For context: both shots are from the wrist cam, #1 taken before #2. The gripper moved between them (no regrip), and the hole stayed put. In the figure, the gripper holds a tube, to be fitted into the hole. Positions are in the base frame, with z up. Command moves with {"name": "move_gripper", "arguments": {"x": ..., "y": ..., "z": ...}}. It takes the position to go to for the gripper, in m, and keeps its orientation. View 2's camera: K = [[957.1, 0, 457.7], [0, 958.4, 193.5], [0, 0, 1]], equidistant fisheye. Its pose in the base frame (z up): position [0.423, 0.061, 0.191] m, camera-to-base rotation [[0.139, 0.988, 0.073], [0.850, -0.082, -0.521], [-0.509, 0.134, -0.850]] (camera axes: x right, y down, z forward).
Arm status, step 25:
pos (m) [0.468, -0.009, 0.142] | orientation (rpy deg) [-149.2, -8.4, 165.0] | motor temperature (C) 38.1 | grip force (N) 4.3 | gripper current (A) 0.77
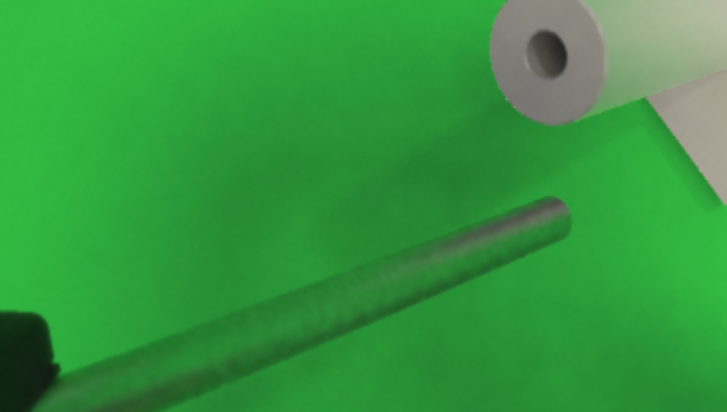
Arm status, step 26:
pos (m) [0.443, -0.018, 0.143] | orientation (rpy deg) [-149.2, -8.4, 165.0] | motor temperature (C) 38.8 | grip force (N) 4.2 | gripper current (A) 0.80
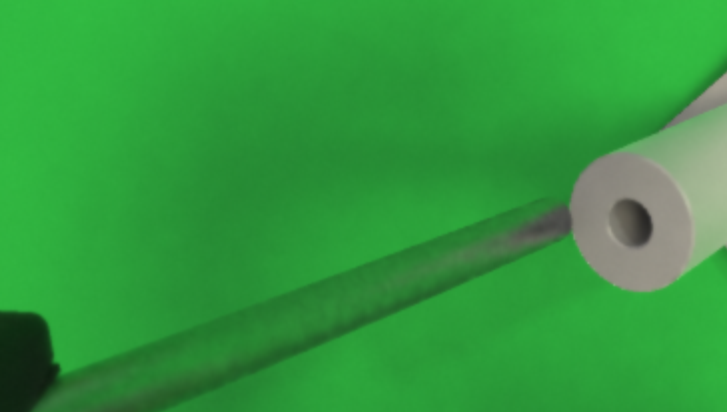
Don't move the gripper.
{"name": "move_gripper", "arguments": {"x": 0.443, "y": -0.018, "z": 0.143}}
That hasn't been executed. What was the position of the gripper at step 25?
[0.468, -0.009, 0.142]
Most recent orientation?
[-149.2, -8.4, 165.0]
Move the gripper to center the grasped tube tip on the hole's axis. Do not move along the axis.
{"name": "move_gripper", "arguments": {"x": 0.445, "y": -0.006, "z": 0.145}}
